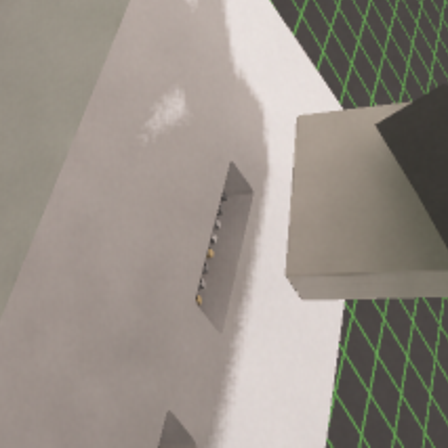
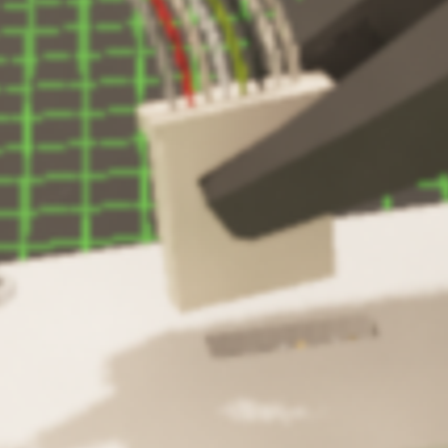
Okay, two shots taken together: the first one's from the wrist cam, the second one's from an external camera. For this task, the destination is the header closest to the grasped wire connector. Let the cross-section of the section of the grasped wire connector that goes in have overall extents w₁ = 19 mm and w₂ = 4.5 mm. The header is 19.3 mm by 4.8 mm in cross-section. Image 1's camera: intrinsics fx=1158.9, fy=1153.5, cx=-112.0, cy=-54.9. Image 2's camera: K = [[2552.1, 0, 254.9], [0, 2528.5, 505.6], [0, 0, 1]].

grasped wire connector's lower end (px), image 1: [298, 203]
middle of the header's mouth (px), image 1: [226, 242]
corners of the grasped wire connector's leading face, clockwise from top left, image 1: [295, 113], [310, 139], [300, 302], [283, 276]
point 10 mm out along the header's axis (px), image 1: [320, 224]
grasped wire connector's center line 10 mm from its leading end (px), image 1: [404, 196]
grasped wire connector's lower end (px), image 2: [252, 289]
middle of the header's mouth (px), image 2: [291, 335]
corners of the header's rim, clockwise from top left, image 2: [204, 335], [370, 311], [379, 336], [210, 360]
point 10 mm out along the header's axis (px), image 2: [288, 264]
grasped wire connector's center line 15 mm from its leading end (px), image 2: [241, 166]
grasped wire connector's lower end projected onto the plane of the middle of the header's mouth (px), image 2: [255, 338]
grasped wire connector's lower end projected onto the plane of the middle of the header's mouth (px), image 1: [235, 216]
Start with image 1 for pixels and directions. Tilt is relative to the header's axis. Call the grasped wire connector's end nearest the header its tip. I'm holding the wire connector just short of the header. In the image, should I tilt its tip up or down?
Down
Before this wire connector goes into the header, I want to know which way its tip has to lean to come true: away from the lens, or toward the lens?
Away from the lens
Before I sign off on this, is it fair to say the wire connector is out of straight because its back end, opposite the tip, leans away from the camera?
Yes
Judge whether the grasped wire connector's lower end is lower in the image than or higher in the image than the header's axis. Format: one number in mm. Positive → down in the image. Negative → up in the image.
-2.3
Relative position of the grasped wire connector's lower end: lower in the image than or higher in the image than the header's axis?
higher
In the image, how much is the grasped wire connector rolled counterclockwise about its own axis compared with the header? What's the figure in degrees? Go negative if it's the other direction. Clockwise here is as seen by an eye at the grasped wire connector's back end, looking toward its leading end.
11
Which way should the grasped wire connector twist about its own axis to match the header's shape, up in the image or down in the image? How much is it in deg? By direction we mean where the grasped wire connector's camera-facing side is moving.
11° up
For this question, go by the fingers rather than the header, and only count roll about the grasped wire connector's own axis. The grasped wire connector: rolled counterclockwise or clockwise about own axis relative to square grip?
counterclockwise
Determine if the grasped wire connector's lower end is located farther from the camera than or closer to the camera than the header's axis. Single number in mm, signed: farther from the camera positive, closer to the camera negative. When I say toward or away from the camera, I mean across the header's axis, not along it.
3.4
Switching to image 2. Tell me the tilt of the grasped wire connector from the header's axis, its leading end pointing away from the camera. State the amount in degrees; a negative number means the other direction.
-10
